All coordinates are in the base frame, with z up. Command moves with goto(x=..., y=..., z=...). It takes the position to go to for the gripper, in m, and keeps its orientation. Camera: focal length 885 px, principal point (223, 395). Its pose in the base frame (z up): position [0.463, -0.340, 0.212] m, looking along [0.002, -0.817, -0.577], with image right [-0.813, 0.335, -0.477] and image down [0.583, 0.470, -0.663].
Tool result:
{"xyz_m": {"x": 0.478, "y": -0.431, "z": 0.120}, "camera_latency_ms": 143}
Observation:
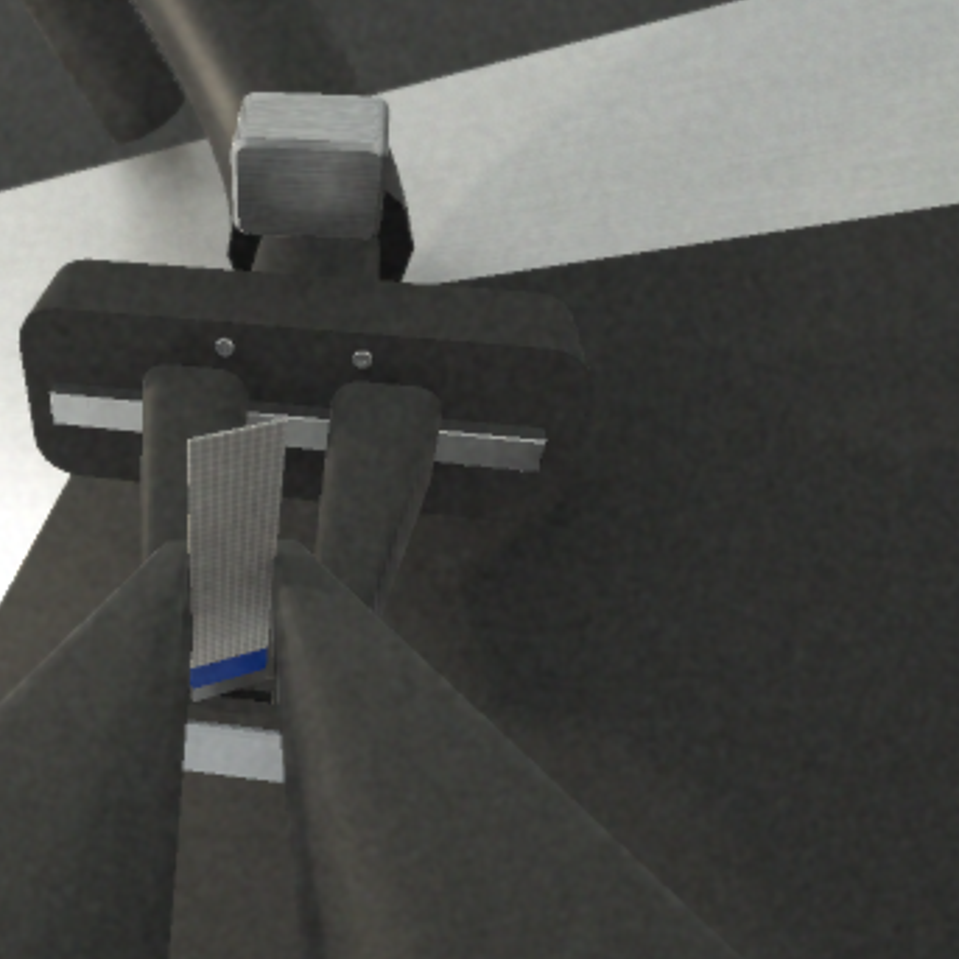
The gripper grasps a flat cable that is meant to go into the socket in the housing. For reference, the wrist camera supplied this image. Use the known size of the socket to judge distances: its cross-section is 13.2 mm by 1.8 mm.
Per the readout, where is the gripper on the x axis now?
0.478 m
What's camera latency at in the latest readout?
143 ms
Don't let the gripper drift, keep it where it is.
goto(x=0.478, y=-0.431, z=0.120)
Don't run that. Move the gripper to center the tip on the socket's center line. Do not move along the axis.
goto(x=0.478, y=-0.431, z=0.120)
